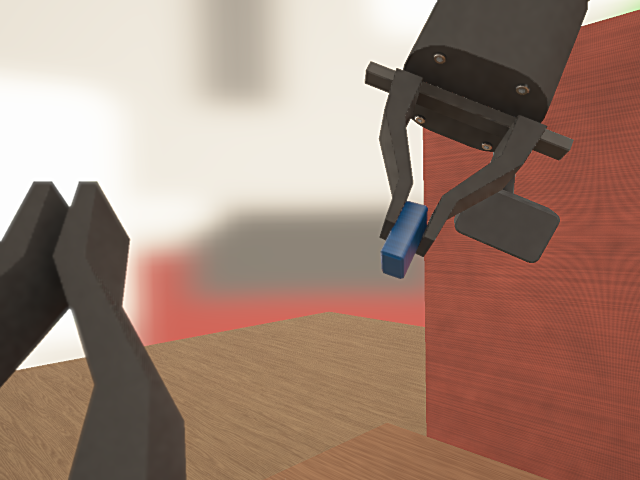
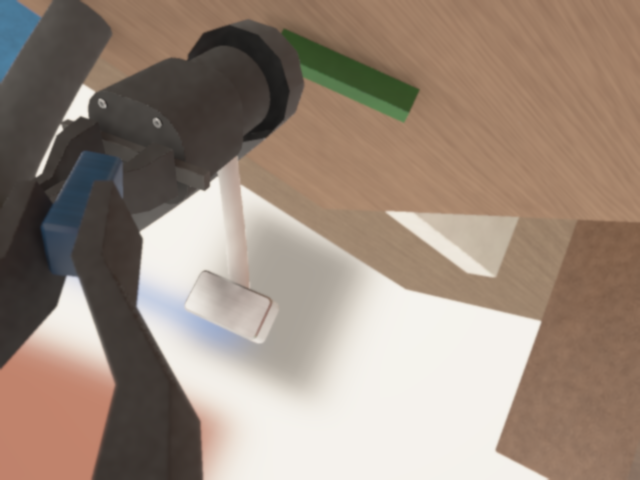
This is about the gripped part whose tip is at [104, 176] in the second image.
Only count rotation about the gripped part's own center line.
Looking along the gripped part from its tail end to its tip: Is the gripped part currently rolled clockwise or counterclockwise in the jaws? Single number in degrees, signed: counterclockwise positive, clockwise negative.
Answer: -14.2
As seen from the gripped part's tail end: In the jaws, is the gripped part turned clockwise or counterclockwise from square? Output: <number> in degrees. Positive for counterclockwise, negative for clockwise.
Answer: -14.2
